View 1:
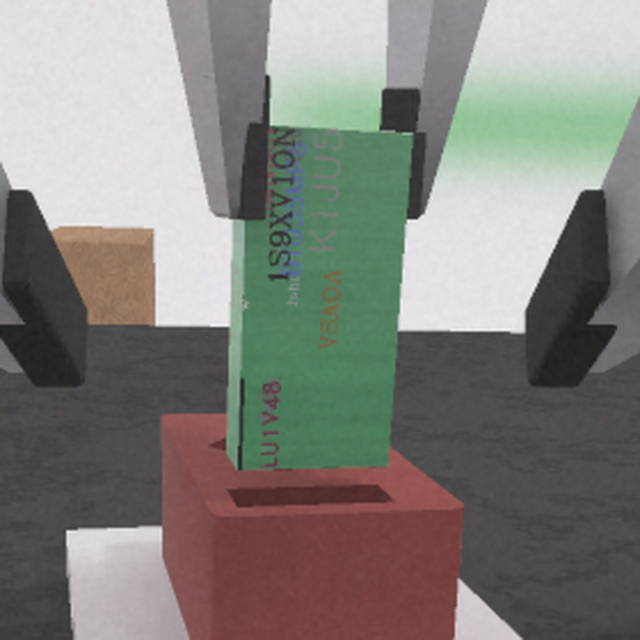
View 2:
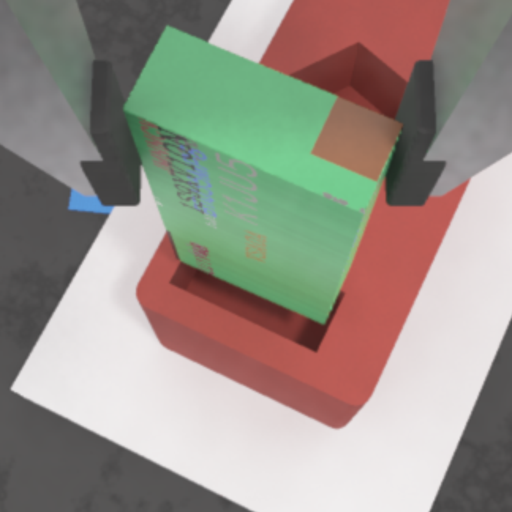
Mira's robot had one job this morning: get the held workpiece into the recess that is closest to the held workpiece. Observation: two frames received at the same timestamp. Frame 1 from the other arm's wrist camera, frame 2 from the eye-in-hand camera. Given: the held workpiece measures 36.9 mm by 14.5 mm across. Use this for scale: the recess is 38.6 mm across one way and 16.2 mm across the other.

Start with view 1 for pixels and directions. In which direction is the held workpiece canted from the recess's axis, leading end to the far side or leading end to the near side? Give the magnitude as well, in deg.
2° to the far side

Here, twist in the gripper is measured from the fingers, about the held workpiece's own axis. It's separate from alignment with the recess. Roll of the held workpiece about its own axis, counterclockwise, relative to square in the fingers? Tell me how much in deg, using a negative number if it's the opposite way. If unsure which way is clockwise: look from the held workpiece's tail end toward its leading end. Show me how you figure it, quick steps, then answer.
Across its leading end, its midline runs from (231, 462) to (378, 458)
Square in the fingers, that would run from (244, 471) to (363, 450)
So it's rolled about 25° clockwise
So: -25

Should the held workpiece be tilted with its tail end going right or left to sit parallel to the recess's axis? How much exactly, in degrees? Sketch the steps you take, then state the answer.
Leading end at (306, 460)
50 mm back along its center line: (317, 249)
If it were straight, that would be at (313, 249)
The difference has a component of 3.9 px right
At about 4.36 px/mm, that's 3.9 / 4.36 = 0.9 mm
Its tail end leans asin(0.9 / 50) = 1° that way, so its leading end points left
So: 1° left

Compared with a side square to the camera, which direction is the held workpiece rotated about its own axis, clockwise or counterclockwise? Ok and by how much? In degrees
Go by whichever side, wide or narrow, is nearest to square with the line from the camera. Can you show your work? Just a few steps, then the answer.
Across its leading end, its midline runs from (231, 462) to (378, 458)
Square to the camera, that would run from (230, 456) to (382, 464)
So it's rolled about 15° counterclockwise
So: 15° counterclockwise

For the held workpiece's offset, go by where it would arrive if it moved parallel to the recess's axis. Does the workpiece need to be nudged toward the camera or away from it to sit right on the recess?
Toward it

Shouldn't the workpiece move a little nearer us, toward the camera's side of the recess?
Yes
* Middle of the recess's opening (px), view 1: (310, 495)
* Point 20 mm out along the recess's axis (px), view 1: (313, 414)
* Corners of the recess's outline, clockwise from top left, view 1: (226, 488), (377, 484), (396, 501), (237, 507)
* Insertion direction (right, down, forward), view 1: [-0.03, 0.96, 0.29]
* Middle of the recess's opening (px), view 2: (257, 287)
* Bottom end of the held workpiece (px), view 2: (262, 263)
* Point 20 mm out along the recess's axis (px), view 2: (257, 261)
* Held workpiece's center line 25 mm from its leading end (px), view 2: (262, 229)
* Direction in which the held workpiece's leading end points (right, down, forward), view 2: [0.00, 0.22, 0.98]
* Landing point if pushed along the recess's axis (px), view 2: (262, 273)
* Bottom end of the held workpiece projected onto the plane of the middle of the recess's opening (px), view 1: (305, 491)
